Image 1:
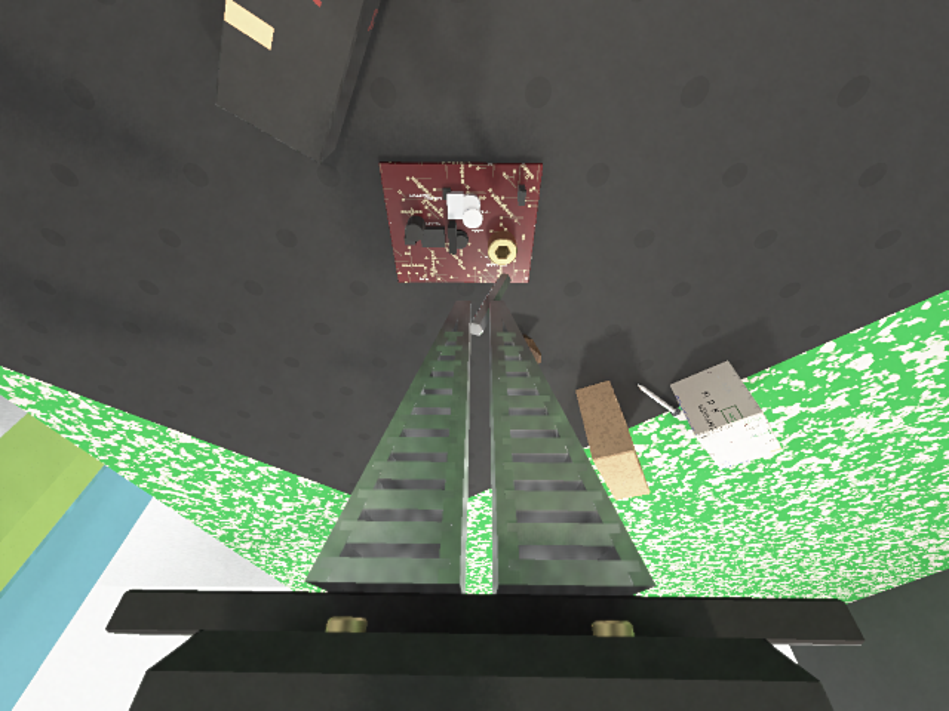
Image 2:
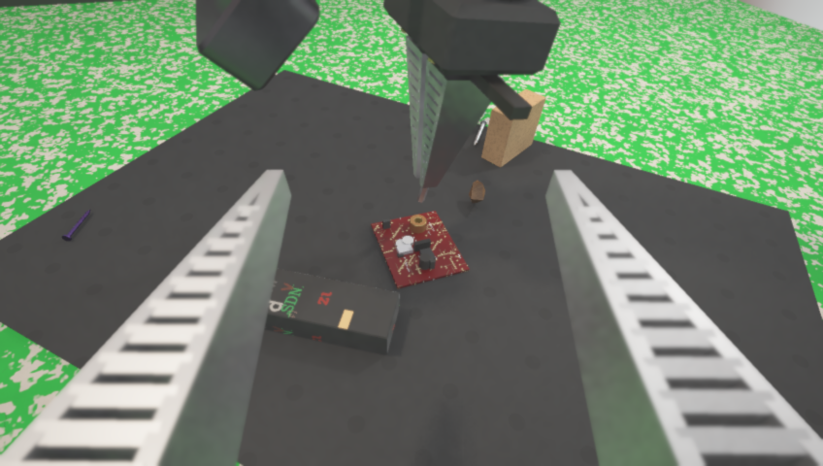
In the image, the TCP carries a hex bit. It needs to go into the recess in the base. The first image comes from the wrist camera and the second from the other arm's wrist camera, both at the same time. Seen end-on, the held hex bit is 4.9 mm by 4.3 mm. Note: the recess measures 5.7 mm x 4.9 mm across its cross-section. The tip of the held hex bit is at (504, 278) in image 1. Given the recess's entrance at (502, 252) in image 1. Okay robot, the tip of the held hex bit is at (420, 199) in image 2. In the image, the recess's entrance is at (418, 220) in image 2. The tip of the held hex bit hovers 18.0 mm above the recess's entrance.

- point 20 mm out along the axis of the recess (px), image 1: (505, 280)
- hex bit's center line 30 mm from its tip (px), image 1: (475, 329)
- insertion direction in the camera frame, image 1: [0.01, -0.70, 0.72]
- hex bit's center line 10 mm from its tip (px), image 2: (423, 191)
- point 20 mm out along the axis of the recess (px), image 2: (420, 197)
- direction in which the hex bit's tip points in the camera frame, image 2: [-0.16, 0.43, 0.89]
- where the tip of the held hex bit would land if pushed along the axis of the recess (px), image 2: (418, 219)
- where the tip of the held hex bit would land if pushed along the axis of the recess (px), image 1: (502, 253)
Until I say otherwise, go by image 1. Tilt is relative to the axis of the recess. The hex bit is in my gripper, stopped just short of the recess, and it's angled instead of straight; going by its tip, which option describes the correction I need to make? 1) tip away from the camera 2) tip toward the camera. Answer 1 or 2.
2
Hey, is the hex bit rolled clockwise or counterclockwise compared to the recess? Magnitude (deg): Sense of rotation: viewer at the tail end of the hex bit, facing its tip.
Unclear from this view: probably between 14° clockwise and 16° counterclockwise. I'd look again from closer, or from another side.
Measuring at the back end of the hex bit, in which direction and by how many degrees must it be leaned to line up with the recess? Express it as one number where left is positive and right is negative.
-19°
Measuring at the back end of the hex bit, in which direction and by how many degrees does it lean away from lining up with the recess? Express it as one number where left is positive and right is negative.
+19°
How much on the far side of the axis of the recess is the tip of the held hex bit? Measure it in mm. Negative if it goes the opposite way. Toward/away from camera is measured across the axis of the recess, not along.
0.3
